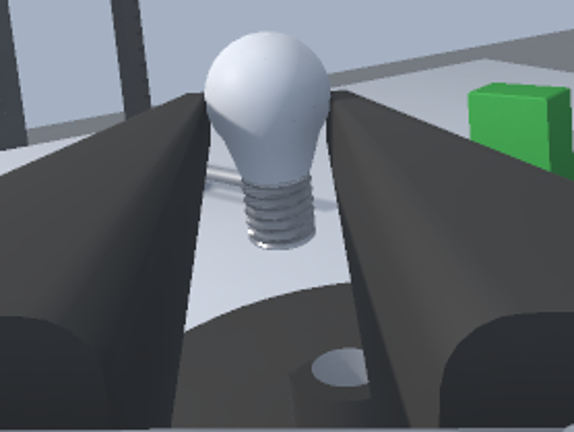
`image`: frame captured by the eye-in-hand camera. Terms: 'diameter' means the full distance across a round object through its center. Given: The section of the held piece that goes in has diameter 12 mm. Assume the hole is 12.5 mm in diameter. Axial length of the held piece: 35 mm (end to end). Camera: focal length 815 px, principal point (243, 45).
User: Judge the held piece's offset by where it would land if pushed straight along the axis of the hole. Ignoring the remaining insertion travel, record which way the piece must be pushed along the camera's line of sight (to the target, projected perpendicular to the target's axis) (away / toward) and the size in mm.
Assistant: Away, 1.3 mm
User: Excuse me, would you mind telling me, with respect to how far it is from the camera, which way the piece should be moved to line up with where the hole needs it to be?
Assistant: Farther from the camera
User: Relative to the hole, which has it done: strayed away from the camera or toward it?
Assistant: toward
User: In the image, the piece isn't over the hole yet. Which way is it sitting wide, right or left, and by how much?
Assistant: Left, 9.0 mm
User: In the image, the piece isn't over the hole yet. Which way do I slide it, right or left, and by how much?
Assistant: Right, 9.0 mm
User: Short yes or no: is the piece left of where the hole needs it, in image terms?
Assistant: Yes
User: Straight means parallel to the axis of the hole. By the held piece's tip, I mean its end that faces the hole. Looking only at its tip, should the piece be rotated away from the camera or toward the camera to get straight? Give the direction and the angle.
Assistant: Toward the camera, 5°
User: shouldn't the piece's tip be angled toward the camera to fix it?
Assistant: yes
